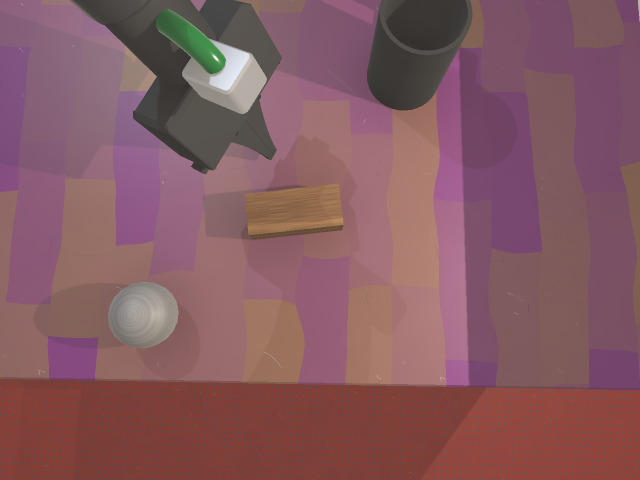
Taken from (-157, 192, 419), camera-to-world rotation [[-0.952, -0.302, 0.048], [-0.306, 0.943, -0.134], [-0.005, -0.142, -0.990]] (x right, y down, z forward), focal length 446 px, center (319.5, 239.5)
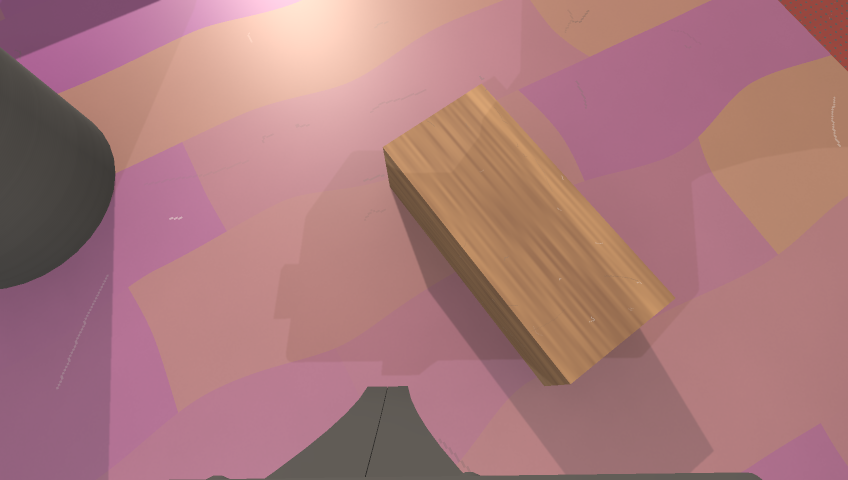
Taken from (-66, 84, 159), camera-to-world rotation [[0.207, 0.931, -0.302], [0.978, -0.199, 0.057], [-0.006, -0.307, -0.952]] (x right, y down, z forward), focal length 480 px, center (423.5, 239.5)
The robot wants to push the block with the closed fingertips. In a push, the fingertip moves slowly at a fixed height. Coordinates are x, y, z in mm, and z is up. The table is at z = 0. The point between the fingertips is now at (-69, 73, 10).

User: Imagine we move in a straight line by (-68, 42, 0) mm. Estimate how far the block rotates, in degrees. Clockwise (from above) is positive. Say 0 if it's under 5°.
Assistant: 35

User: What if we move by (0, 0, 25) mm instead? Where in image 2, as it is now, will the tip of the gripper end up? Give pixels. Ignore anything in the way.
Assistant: (380, 391)

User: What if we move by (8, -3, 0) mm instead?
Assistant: (384, 421)

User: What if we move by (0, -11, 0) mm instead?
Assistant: (349, 400)
